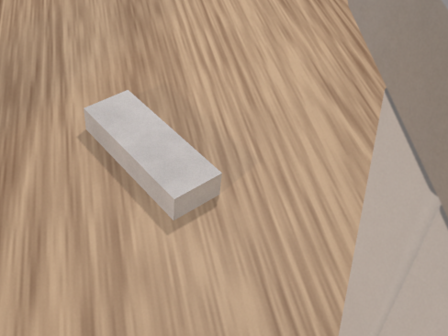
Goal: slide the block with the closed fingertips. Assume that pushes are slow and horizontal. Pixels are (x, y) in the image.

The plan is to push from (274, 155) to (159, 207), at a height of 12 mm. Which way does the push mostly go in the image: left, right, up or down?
left

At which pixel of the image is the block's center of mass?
(148, 149)

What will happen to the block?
It slides, and turns clockwise by about 40° (seen from above).
